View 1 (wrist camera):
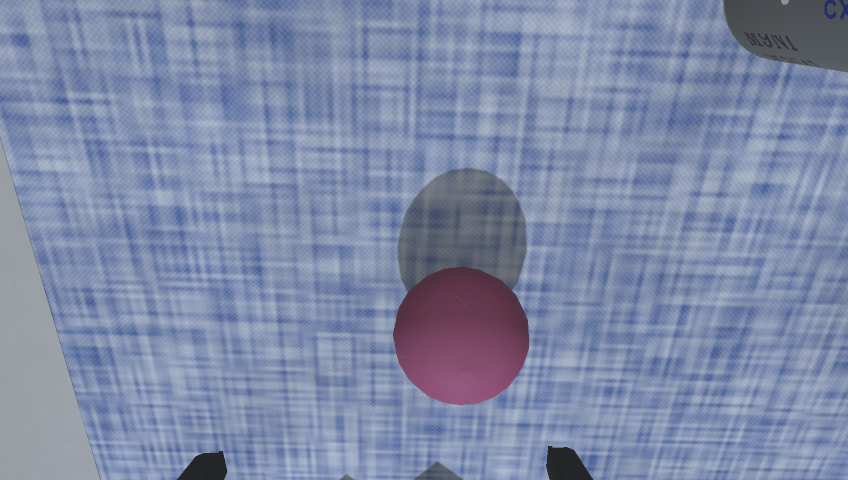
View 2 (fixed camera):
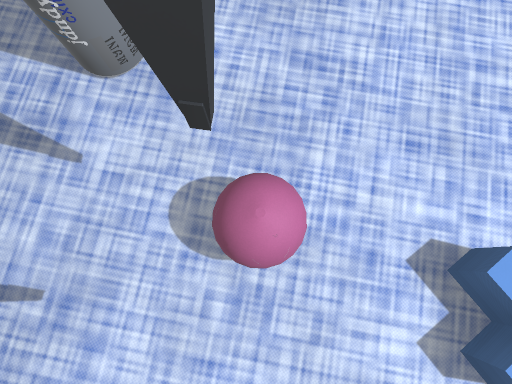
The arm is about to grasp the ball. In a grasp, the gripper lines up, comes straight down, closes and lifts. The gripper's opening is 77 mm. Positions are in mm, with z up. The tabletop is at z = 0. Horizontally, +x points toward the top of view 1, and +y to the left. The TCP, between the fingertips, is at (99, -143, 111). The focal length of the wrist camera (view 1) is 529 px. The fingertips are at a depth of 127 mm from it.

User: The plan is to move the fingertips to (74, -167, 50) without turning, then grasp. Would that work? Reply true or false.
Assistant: false

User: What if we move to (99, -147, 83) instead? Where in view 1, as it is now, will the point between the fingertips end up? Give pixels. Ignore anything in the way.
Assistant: (403, 382)

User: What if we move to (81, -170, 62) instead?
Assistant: (476, 383)

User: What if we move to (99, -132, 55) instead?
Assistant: (362, 328)

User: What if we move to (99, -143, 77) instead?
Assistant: (392, 369)

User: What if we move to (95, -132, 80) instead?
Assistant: (354, 386)
